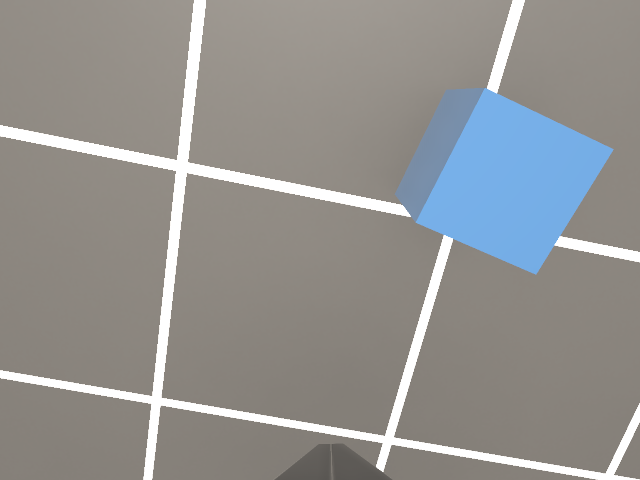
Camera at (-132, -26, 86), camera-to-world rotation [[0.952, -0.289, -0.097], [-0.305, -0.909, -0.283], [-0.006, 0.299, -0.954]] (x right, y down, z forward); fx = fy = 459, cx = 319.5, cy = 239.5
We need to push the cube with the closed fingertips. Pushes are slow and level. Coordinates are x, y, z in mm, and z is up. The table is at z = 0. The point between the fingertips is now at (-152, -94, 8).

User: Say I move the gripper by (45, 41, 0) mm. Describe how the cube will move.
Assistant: It slides, and turns counterclockwise by about 25° (seen from above).

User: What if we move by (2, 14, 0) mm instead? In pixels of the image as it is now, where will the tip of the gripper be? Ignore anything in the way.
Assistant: (321, 394)

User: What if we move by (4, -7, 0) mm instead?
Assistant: (358, 470)
